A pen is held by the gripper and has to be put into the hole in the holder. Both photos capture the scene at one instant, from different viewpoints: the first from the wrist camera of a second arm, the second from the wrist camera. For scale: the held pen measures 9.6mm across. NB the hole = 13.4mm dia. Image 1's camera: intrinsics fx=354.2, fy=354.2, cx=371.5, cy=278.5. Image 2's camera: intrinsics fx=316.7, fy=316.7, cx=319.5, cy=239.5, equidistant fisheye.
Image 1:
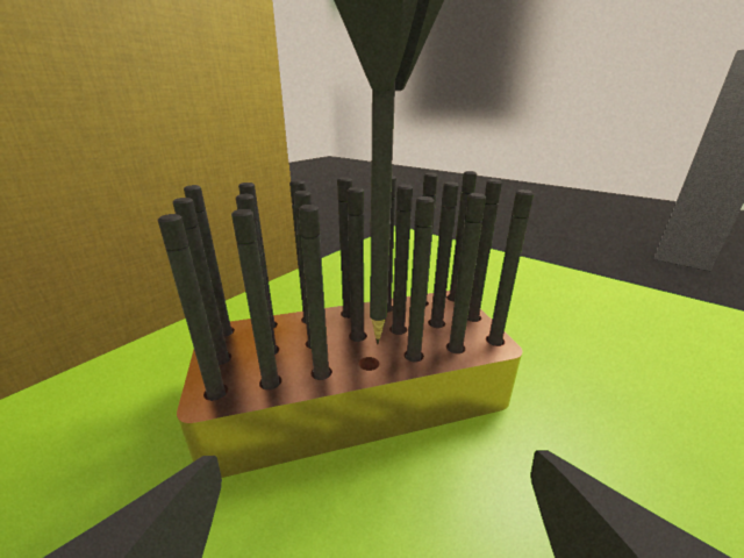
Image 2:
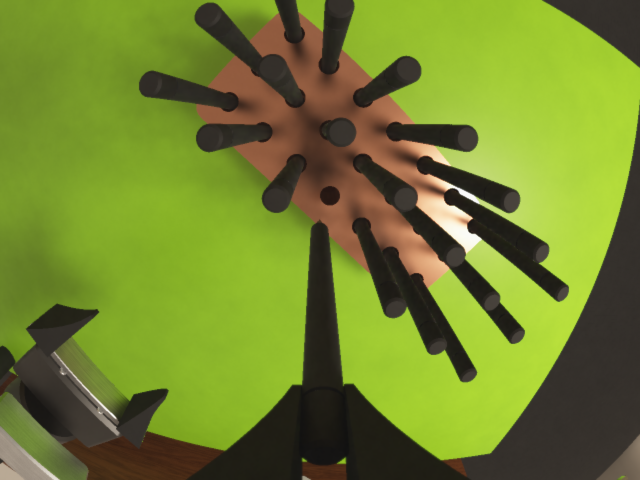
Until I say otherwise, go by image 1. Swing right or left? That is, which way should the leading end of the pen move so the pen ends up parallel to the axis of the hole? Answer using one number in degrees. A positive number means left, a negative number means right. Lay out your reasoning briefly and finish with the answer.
Leading end at [377, 344]
50 mm back along its center line: [379, 266]
If it were straight, that would be at [378, 266]
The difference has a component of 0.8 px right
At about 1.93 px/mm, that's 0.8 / 1.93 = 0.4 mm
Its tail end leans asin(0.4 / 50) = 0° that way
=> 0
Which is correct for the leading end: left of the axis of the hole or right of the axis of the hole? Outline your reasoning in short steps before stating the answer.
Leading end at [377, 344], hole at [369, 363]
Gap along the axis ≈ 24.0 mm
Pushed straight in, it lands at [377, 375]
Its miss has a component of 8.0 px right
Scale that way ≈ 1.6 px/mm
Offset = 8.0 / 1.6 = 5.0 mm
=> Right
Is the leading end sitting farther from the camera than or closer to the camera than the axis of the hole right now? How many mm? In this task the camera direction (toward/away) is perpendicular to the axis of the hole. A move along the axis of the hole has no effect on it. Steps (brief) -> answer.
Image 1: leading end at [377, 344], hole at [369, 363]
Image 2: leading end at [319, 220], hole at [330, 195]
Let g be the gap along the axis, d the offset away from image 1's camera, and s the offset to the right in image 1
s ≈ 5.0 mm
In image 1 it looks 11.0 mm out along the axis: 0.76 g + 0.65 d - 0.01 s = 11.0
In image 2 it looks -8.8 mm across the axis (right is positive): 0.94 d + 0.34 s = -8.8
Solving: g = 24.1 mm, d = -11.2 mm
=> 11.2 mm closer
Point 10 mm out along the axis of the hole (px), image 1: [369, 351]
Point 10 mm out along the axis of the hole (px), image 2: [330, 199]
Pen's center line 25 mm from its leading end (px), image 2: [319, 234]
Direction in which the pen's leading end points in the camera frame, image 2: [-0.01, -0.35, 0.94]
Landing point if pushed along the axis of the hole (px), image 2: [319, 210]
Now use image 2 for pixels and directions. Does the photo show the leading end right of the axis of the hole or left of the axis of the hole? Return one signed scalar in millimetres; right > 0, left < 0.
-7.2
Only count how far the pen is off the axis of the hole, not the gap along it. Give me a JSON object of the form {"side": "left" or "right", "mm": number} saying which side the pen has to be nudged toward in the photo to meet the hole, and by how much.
{"side": "right", "mm": 7.2}
